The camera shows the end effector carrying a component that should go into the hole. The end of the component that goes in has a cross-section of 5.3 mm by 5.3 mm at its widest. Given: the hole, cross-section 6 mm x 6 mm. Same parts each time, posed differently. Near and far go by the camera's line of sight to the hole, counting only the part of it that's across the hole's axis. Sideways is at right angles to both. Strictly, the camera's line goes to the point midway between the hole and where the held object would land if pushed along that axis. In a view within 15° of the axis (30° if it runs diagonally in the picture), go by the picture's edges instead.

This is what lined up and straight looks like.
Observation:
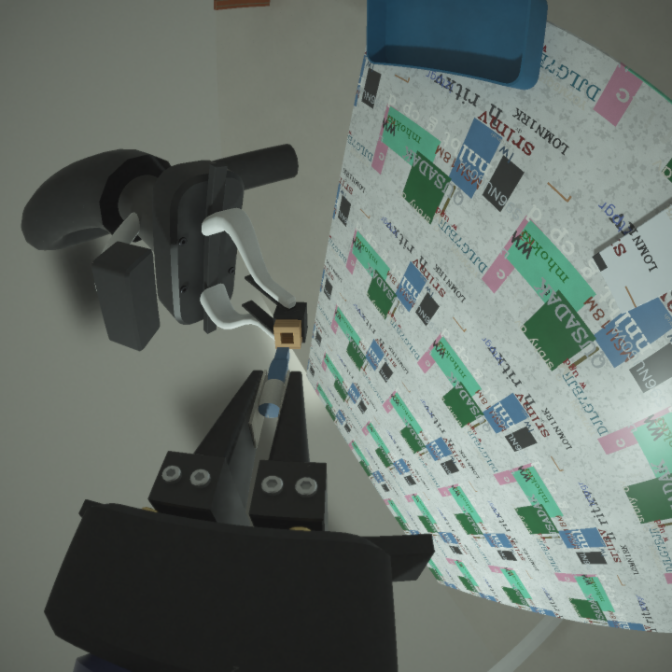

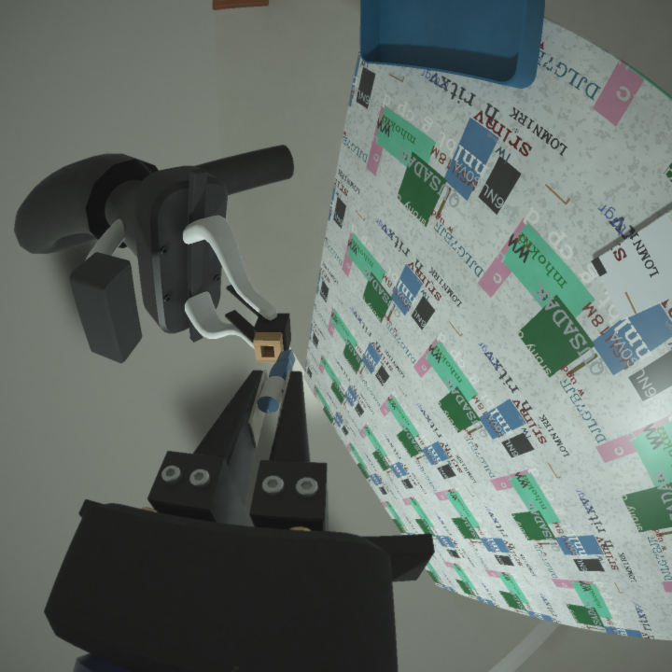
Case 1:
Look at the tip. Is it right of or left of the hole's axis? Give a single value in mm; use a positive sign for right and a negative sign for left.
9
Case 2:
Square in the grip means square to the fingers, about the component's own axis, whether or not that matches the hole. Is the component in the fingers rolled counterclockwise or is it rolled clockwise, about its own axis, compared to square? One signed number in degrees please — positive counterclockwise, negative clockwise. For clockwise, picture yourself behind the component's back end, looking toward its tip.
17
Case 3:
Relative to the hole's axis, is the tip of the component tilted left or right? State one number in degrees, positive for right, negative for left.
5
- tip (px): [288, 355]

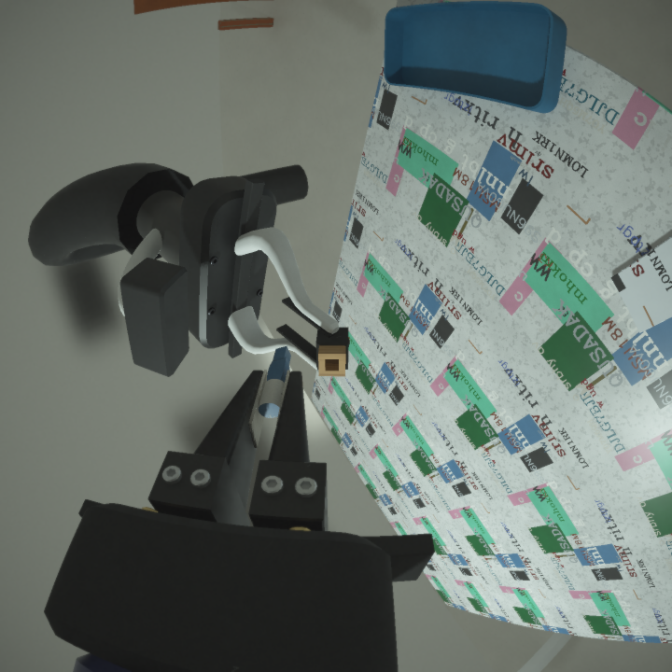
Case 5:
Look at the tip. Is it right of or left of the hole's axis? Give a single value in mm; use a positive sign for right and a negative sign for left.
-22
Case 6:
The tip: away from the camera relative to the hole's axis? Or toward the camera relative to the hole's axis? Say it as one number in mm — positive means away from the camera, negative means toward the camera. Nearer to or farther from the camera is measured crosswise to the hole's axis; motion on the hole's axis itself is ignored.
-3
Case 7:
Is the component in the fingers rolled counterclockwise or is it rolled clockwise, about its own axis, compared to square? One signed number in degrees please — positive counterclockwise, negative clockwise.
17
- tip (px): [283, 351]

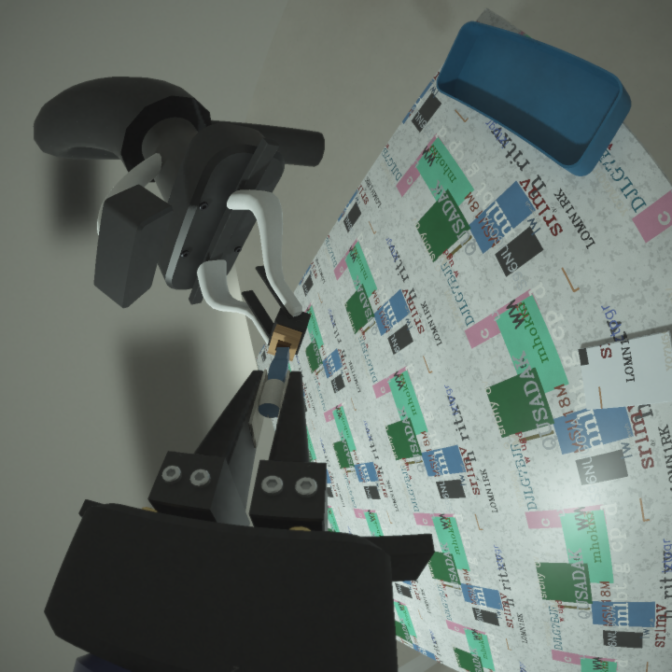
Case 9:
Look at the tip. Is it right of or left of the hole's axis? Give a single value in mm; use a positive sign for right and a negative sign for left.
1
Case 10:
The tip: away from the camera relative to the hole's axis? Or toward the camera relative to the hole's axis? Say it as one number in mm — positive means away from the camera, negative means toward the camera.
1
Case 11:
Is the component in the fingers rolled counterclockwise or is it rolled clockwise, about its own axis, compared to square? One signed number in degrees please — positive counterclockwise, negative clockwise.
0
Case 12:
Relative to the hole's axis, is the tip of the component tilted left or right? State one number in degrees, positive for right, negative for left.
-3
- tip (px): [283, 351]

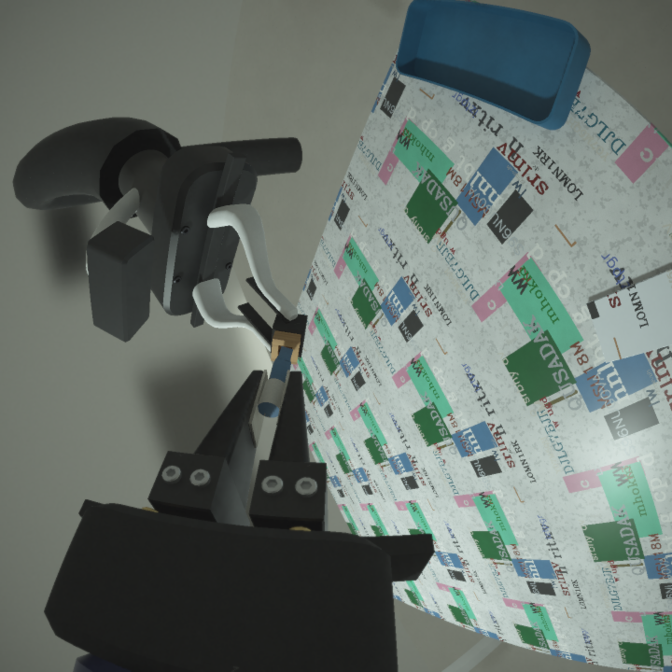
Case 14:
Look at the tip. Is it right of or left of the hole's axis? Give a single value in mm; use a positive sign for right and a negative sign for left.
1
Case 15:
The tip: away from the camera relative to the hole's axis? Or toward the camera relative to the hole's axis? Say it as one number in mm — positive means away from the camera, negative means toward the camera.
-1
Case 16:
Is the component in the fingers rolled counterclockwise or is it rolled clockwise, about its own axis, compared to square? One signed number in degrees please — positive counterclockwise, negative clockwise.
-18
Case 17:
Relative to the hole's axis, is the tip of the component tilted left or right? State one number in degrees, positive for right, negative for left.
2
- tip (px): [286, 352]

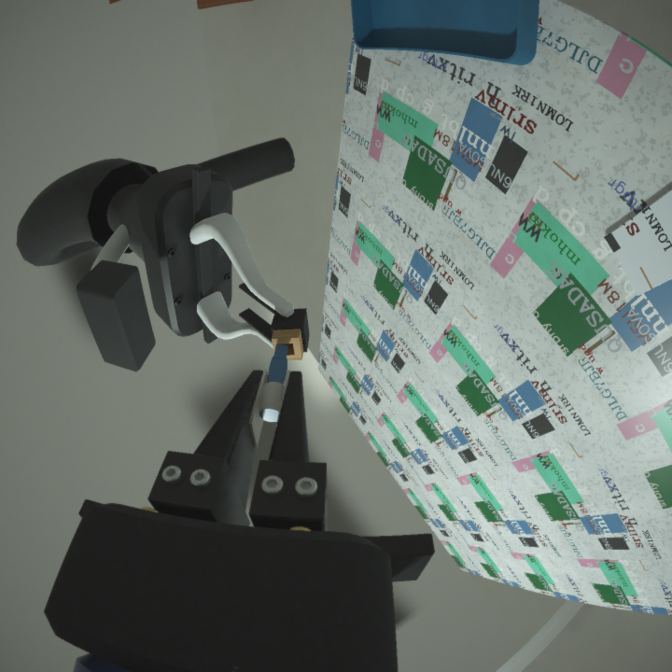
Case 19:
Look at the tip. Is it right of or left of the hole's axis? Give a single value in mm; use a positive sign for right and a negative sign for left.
-2
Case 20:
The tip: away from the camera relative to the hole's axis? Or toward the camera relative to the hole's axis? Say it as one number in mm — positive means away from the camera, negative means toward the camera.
0
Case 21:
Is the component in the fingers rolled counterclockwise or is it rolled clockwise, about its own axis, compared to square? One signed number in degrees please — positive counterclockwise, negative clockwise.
-13
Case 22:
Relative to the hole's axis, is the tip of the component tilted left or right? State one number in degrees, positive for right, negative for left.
-2
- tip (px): [281, 349]

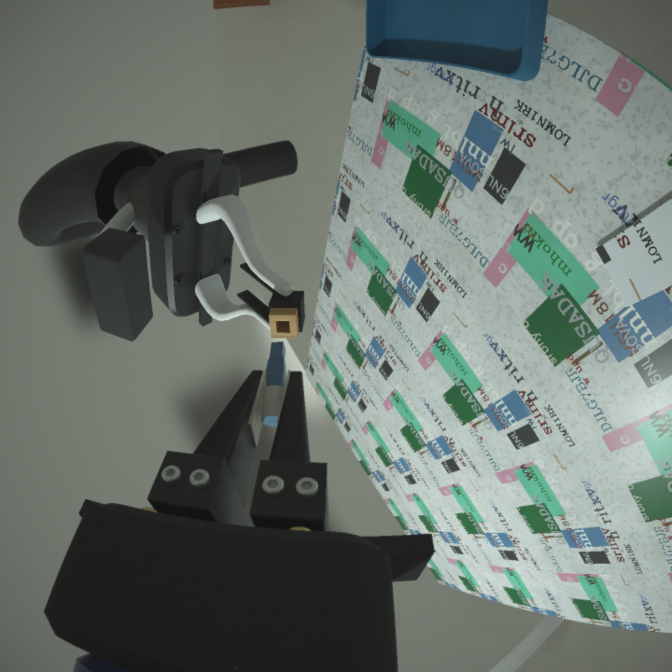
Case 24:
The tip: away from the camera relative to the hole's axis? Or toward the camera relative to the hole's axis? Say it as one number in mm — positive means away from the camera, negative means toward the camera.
4
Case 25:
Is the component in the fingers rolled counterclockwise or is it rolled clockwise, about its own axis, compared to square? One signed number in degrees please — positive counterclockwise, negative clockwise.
5
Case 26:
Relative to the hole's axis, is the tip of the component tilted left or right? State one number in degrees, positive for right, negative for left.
-8
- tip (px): [278, 345]

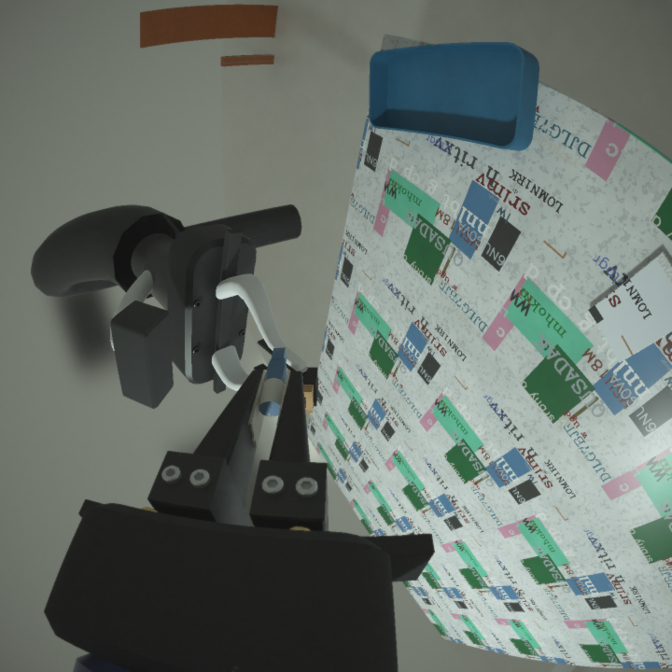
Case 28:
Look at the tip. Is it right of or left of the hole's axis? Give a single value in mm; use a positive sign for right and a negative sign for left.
-15
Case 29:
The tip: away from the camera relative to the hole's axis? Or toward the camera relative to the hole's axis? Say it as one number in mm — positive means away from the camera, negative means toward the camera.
-25
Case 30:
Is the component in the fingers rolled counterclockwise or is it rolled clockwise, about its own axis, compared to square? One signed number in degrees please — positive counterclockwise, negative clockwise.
4
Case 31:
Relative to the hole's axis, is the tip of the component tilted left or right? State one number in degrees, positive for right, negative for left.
-5
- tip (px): [280, 352]
